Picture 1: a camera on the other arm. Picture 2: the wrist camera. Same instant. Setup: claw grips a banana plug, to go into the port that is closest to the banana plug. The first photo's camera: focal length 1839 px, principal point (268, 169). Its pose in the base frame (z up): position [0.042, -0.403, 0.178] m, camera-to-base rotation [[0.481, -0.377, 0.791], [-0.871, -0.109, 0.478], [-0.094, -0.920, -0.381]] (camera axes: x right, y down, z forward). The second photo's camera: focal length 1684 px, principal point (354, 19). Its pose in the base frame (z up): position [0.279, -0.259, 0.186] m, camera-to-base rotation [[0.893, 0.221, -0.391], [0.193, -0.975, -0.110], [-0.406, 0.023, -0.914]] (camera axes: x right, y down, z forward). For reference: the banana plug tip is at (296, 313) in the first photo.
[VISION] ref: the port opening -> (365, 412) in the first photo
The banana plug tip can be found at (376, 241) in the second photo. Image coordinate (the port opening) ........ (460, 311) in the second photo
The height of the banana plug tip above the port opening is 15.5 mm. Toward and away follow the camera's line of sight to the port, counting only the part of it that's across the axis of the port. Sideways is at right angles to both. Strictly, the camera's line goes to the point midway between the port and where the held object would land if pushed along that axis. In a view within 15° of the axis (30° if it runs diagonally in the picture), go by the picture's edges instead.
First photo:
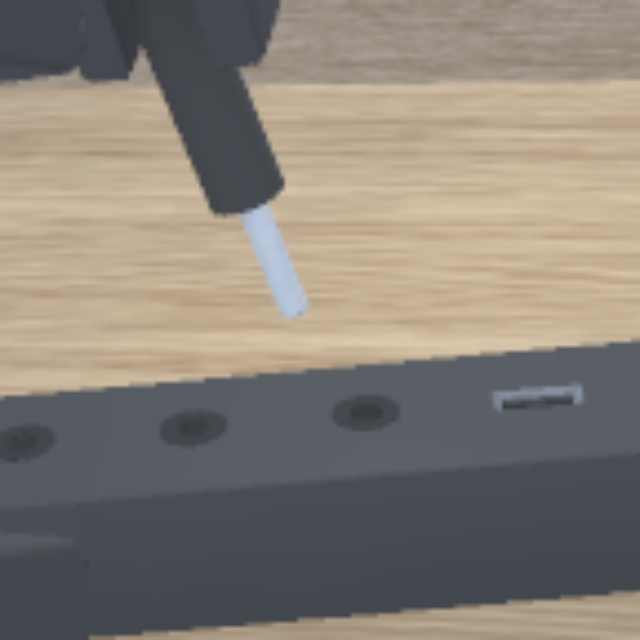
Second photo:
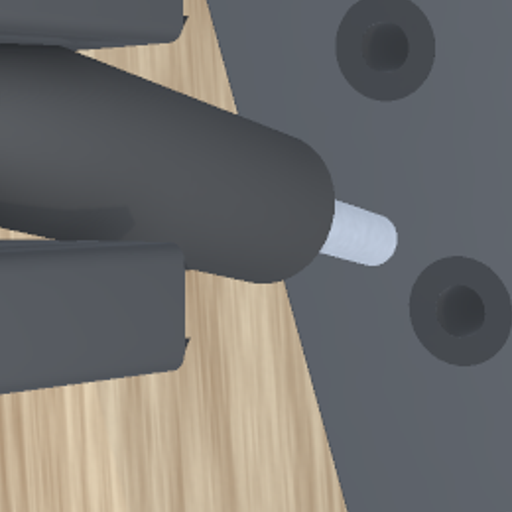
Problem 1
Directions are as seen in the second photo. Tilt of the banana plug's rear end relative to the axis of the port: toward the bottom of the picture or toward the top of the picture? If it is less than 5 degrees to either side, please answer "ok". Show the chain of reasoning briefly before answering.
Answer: Tip at (376, 241)
30 mm back along its center line: (175, 180)
If it were straight, that would be at (186, 310)
The difference has a component of 123.5 px toward the top of the picture
At about 16.08 px/mm, that's 123.5 / 16.08 = 7.7 mm
Its rear end leans asin(7.7 / 30) = 15° that way, so its tip points toward the bottom of the picture
So: up
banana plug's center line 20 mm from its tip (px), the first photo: (242, 183)
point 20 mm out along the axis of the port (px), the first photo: (354, 282)
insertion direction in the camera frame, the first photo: [0.09, 0.92, 0.38]
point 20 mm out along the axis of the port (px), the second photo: (368, 359)
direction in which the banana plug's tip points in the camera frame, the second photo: [0.43, 0.24, 0.87]
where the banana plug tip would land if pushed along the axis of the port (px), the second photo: (447, 215)
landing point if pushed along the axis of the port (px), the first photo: (305, 413)

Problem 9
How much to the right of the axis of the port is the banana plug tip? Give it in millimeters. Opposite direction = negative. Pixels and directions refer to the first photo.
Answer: -8.2
